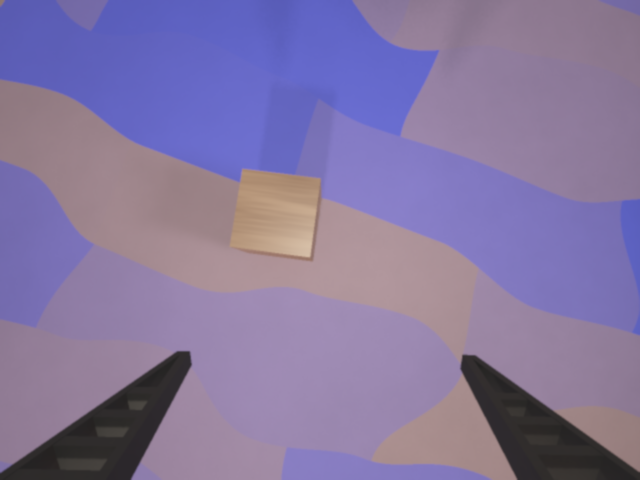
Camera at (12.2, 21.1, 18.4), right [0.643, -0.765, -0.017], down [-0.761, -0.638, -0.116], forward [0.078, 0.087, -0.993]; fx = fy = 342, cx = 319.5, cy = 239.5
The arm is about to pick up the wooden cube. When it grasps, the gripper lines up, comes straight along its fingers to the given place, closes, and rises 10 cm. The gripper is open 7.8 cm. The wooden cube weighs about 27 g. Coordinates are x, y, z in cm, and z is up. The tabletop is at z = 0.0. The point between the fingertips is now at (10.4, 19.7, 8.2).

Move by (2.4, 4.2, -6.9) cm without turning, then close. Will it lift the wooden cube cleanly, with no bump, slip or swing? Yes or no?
Yes
